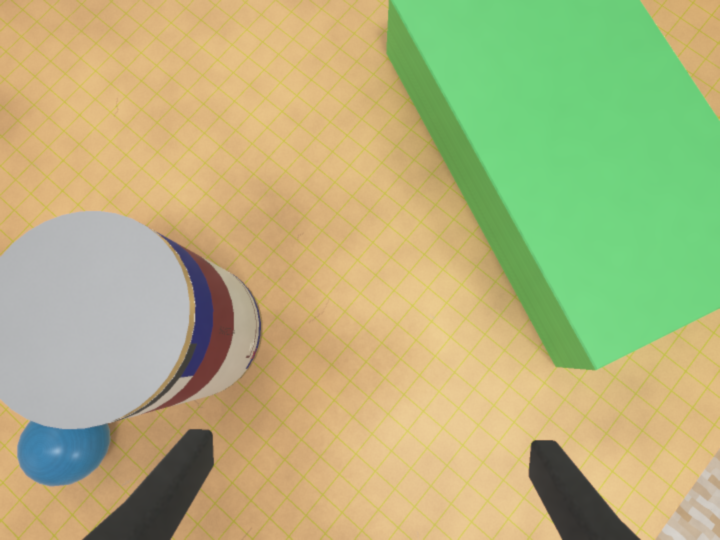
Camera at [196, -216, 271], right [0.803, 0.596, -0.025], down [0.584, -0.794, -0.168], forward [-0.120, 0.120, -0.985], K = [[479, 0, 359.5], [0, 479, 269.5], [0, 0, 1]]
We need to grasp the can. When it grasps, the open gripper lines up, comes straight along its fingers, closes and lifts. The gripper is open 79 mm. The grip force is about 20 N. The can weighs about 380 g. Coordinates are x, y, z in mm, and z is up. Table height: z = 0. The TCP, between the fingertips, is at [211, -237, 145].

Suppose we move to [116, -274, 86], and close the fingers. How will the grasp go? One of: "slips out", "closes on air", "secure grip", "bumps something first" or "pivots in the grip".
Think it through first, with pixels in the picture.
Open fingertips: [14, 346] and [216, 351]
Their height above the table: 86 mm
Way in: clear.
The fingers overlap it by 28 mm from their tips.
Width at the pads: 71 mm
Once gripped, the pads press on it about 10° from head-on.
Weight: about 380 g
Center of mass: [154, 324]
The pads can hold that.
Answer: secure grip

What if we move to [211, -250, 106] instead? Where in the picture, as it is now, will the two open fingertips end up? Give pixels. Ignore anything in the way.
[227, 458] and [469, 466]

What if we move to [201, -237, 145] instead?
[184, 425] and [496, 435]
